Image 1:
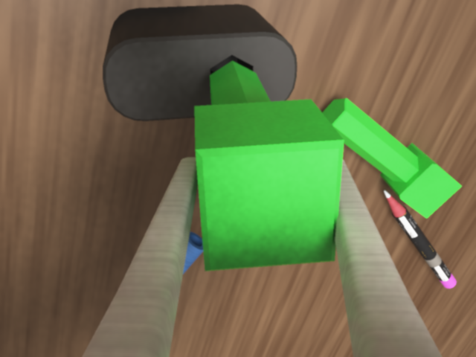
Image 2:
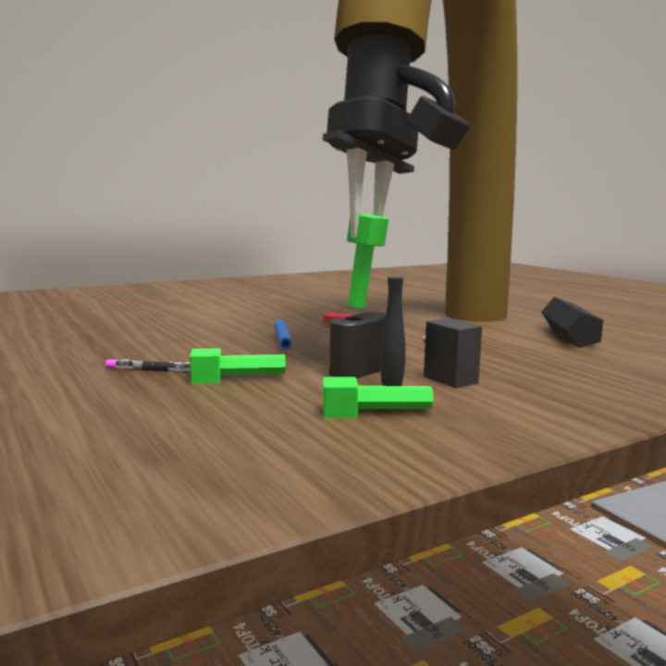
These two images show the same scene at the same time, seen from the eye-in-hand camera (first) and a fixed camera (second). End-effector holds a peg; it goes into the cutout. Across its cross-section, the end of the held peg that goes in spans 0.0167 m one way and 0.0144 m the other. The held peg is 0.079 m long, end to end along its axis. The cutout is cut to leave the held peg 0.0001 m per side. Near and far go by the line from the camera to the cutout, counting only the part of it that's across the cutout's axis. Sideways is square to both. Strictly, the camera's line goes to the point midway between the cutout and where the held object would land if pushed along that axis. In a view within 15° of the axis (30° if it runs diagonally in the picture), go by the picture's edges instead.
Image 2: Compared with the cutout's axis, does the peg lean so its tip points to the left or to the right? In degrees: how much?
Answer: 7° left
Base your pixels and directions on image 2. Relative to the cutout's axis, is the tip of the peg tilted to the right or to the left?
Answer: Left
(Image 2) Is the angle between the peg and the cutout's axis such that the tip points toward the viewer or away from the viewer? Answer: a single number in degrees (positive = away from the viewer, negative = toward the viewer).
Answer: -1
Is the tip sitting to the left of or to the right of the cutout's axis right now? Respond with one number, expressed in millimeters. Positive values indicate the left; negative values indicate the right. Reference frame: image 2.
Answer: -2.1
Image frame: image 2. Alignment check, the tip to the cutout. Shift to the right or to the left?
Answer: Left
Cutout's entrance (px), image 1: (232, 79)
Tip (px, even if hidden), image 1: (233, 86)
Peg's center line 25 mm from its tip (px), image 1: (240, 111)
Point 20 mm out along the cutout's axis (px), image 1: (243, 101)
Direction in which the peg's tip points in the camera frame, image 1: [-0.07, -0.44, 0.89]
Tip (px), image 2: (356, 306)
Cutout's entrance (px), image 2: (353, 319)
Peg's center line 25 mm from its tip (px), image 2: (360, 278)
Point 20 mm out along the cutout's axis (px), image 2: (354, 296)
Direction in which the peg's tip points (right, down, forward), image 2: [-0.14, 0.97, 0.21]
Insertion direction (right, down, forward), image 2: [-0.01, 0.98, 0.22]
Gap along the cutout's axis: 11.0 mm
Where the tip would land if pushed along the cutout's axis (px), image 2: (356, 319)
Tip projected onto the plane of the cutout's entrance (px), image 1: (227, 75)
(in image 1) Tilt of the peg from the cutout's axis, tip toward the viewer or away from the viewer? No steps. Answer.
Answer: Away
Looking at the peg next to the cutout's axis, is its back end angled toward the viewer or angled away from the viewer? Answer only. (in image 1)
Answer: Toward
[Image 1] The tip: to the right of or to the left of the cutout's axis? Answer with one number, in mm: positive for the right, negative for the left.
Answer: -0.7
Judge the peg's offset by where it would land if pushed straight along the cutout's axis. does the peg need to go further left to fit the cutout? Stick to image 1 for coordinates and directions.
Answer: no
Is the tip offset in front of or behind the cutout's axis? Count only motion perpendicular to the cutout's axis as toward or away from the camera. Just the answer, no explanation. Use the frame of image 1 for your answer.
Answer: In front
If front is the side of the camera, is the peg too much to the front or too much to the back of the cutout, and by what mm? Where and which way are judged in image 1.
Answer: Too much to the front, 2.0 mm.
